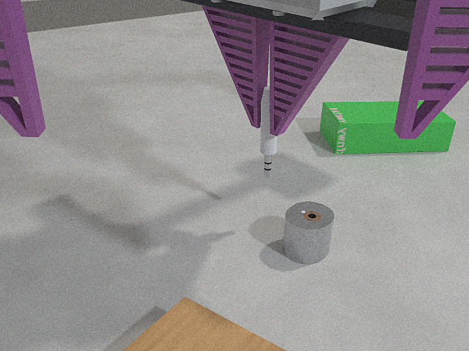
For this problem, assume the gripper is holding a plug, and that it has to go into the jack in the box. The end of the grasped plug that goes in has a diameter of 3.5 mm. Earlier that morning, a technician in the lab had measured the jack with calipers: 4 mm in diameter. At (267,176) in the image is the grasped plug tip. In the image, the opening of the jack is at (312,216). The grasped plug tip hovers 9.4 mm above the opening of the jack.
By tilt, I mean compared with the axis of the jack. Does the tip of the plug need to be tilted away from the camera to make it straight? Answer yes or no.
no
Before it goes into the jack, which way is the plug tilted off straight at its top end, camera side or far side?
Camera side
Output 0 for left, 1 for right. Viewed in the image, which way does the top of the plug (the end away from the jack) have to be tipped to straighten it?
1
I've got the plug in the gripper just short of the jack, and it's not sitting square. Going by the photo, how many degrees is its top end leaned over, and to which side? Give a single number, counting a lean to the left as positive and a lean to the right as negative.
2°
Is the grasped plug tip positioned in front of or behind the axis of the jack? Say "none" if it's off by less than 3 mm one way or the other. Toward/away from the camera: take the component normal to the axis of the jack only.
behind
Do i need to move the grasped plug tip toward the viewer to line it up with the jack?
yes
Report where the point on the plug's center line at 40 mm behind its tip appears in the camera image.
(269,100)
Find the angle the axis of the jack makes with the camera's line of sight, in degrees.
57°
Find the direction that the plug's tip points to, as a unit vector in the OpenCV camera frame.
[0.00, 0.85, 0.52]
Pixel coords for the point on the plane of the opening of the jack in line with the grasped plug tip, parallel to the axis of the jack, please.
(266,192)
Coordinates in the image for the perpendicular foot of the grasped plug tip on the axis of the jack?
(314,199)
